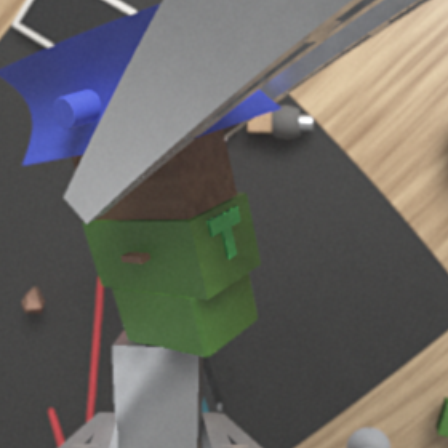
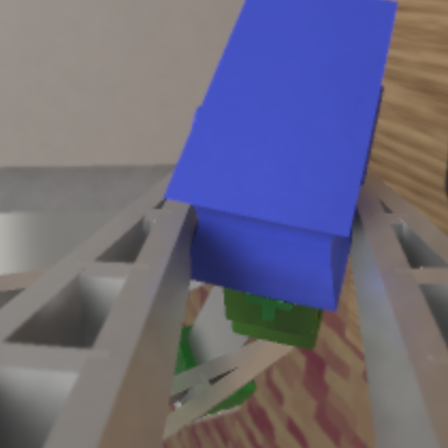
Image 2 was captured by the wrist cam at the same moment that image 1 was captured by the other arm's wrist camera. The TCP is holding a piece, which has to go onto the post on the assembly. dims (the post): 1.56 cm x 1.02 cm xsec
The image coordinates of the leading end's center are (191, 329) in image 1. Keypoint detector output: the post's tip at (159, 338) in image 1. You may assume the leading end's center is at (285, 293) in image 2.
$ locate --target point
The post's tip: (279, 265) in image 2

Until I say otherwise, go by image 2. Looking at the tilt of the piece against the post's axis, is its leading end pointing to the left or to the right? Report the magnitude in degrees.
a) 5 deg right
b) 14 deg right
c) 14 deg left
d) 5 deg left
b

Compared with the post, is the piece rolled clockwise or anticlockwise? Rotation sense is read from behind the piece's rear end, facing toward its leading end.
clockwise

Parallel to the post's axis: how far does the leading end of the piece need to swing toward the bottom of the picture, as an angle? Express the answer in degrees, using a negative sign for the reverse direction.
-7

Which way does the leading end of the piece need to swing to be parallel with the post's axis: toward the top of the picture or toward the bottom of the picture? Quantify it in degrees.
up, 7 deg

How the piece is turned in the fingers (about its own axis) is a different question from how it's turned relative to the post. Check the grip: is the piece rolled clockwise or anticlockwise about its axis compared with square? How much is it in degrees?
clockwise, 13 deg

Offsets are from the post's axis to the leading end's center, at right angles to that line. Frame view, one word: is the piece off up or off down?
down

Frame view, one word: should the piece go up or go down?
up

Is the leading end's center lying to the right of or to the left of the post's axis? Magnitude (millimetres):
right, 0.4 mm
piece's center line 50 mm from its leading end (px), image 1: (118, 50)
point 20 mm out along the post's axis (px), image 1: (158, 231)
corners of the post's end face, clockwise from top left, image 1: (124, 329), (203, 332), (198, 349), (112, 345)
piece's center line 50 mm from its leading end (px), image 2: (294, 104)
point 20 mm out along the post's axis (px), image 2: (311, 219)
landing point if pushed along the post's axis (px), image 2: (281, 298)
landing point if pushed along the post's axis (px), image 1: (191, 343)

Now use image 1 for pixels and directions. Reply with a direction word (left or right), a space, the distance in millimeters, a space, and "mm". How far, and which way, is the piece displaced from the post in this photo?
right 5.9 mm

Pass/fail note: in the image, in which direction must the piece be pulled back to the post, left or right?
Left

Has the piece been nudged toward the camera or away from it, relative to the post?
Toward it
